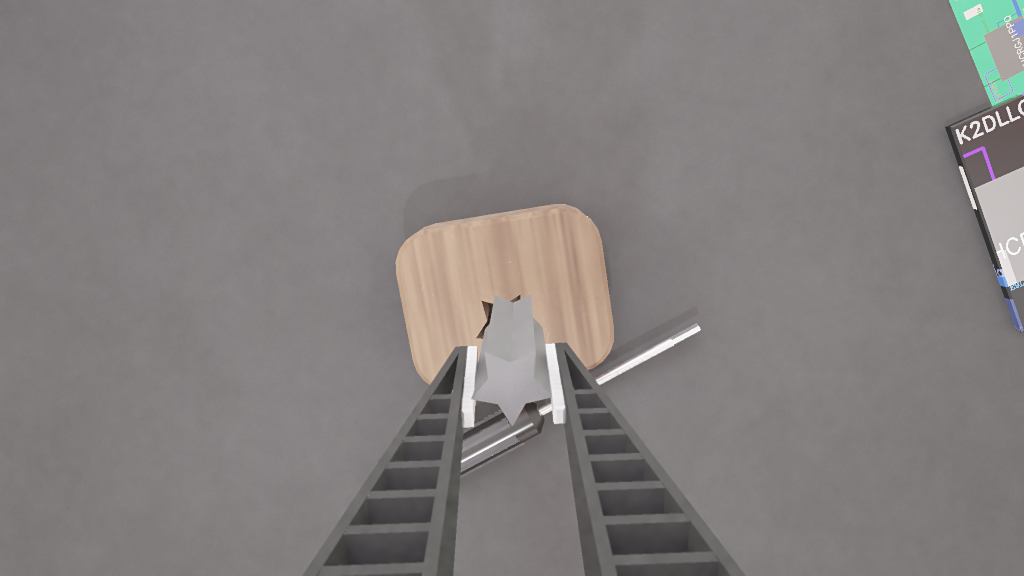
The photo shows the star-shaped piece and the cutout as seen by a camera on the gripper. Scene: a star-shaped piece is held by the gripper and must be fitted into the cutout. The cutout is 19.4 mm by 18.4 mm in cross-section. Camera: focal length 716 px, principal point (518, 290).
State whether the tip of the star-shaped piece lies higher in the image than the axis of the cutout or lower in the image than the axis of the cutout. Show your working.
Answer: Tip at (513, 319), cutout at (505, 323)
Gap along the axis ≈ 13.9 mm
Pushed straight in, it lands at (514, 309)
Its miss has a component of 14.4 px toward the top of the picture
Scale that way ≈ 3.2 px/mm
Offset = 14.4 / 3.2 = 4.5 mm
So: Higher

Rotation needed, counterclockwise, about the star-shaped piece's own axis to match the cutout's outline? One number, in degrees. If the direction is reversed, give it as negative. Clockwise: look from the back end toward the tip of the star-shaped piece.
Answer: 8
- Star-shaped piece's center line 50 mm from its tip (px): (511, 369)
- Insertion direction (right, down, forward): [0.01, -0.18, 0.98]
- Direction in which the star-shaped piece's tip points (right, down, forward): [0.00, -0.18, 0.98]
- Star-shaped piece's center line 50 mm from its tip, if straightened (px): (510, 368)
